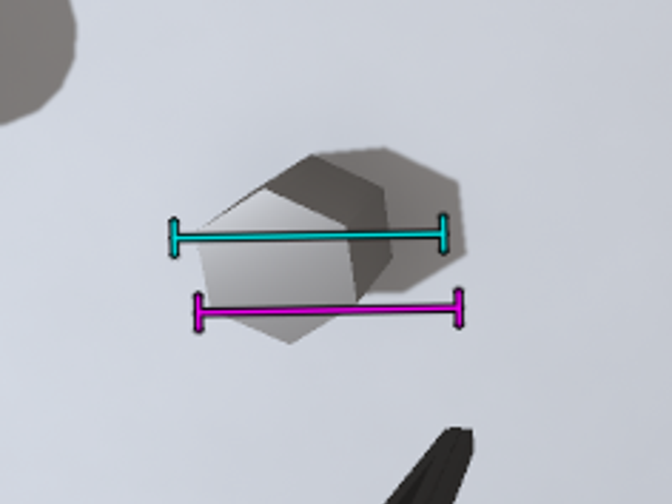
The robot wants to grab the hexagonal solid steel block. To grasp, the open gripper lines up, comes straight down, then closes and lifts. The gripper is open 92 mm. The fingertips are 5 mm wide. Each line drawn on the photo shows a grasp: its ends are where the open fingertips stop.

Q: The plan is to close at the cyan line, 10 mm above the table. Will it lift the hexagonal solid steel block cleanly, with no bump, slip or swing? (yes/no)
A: yes
